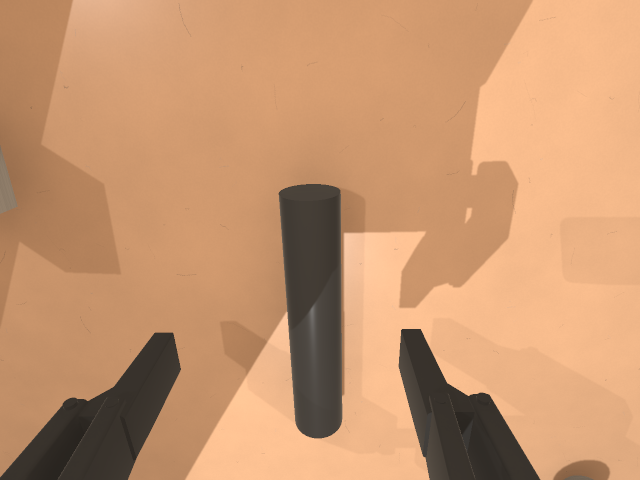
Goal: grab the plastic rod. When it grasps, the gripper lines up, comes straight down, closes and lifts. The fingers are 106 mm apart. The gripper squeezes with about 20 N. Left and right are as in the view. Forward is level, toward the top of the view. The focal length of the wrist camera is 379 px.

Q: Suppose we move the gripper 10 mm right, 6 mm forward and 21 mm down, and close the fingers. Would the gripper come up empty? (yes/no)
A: no
